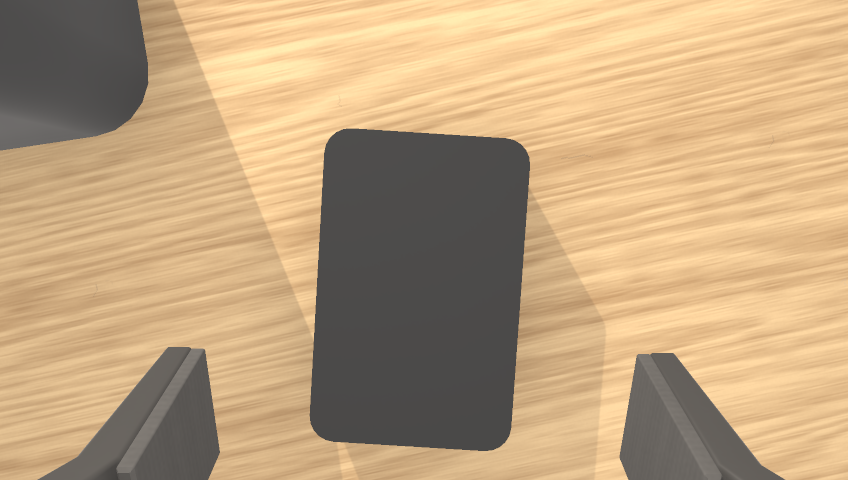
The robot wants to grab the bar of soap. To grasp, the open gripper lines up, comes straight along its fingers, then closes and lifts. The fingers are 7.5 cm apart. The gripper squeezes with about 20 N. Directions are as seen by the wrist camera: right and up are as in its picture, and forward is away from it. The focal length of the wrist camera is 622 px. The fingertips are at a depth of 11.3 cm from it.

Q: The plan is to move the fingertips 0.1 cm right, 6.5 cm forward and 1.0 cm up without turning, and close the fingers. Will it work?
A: Yes.

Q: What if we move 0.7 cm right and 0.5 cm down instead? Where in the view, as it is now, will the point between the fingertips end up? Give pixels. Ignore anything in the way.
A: [459, 429]

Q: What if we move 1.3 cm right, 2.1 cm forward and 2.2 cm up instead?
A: [482, 276]

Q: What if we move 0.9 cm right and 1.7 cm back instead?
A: [480, 434]
